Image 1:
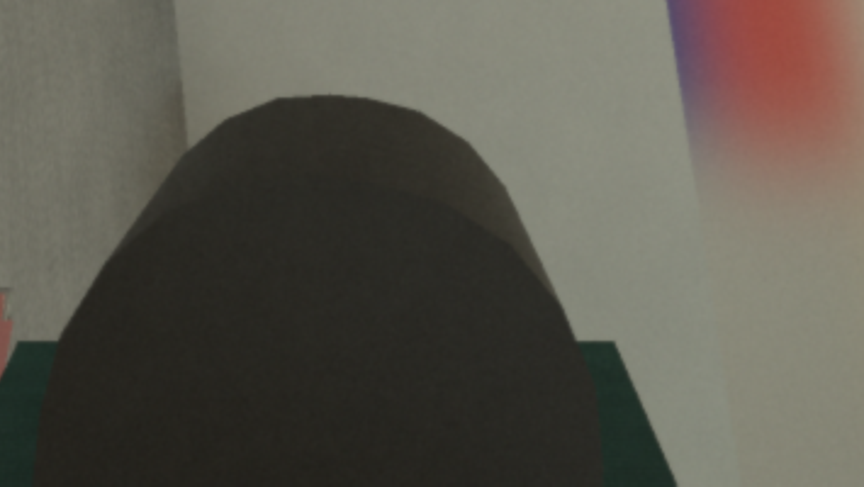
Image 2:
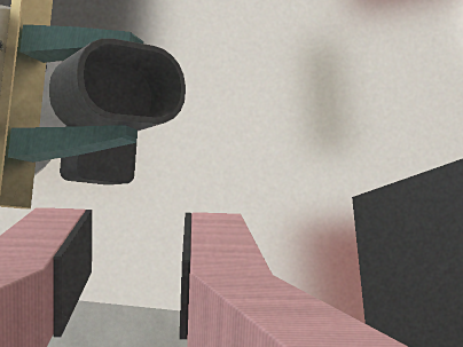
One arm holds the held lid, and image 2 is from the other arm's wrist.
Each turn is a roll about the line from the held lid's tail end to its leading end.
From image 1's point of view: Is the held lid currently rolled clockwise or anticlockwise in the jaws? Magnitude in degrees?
Clockwise, 5°
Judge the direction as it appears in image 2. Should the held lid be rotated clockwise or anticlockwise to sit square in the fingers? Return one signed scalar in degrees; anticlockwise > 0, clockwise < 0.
-5
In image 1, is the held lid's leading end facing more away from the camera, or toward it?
Away
